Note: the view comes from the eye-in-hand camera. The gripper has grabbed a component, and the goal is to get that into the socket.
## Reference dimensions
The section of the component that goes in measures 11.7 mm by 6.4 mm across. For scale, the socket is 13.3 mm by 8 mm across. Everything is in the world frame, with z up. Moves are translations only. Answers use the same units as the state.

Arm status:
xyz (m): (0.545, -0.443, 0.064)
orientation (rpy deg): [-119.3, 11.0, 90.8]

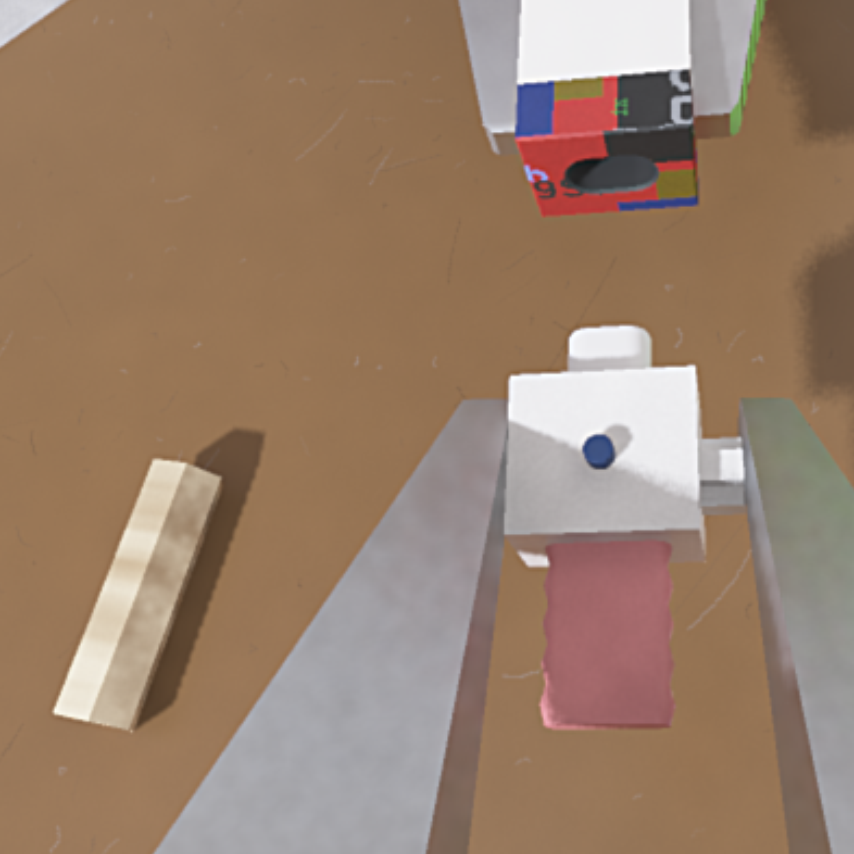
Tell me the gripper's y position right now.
-0.443
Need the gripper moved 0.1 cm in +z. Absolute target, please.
(0.545, -0.443, 0.065)
